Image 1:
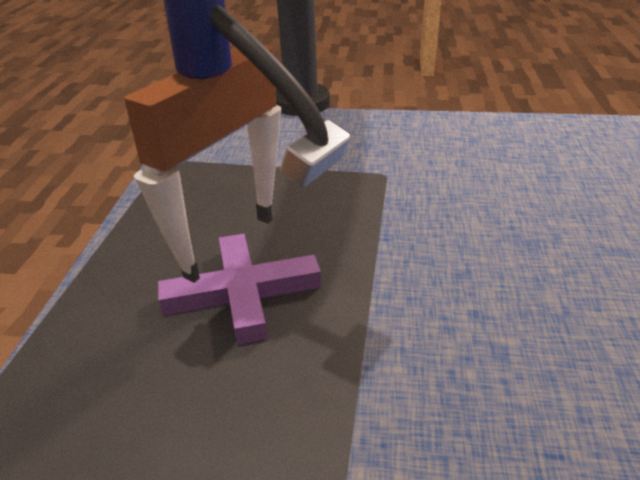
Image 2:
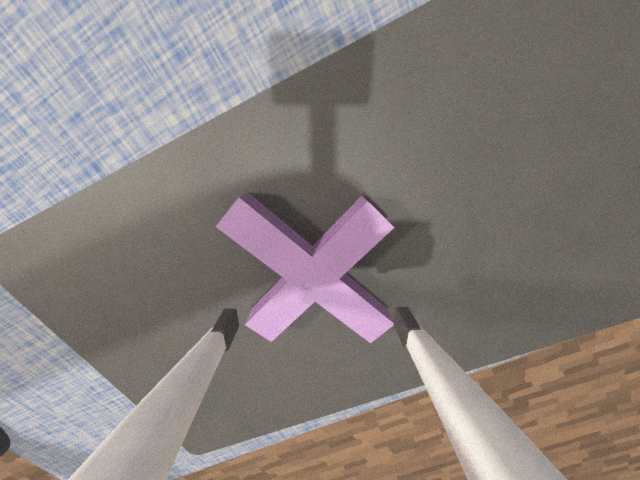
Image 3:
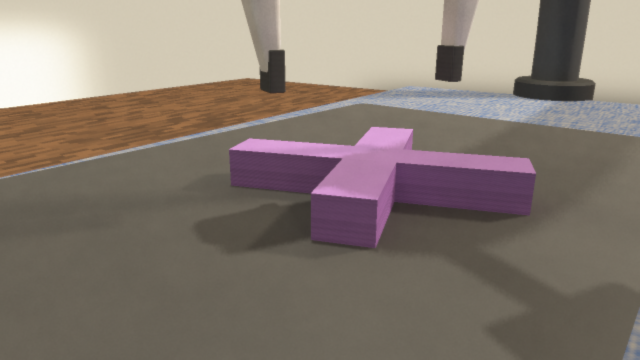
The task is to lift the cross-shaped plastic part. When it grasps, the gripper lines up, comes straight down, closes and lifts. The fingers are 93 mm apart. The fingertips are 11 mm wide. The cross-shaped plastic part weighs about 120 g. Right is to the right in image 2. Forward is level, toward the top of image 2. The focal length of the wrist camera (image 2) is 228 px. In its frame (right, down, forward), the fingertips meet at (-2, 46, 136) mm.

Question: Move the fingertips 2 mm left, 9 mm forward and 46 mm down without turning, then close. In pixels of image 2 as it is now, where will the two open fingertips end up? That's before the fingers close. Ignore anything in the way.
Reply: (252, 266) and (373, 266)

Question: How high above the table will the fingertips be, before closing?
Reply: 8 mm

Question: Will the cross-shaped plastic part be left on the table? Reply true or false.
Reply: false

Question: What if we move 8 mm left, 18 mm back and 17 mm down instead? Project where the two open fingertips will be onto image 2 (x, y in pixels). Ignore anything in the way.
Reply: (238, 322) and (372, 321)

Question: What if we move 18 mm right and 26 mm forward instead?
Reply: (263, 278) and (430, 277)
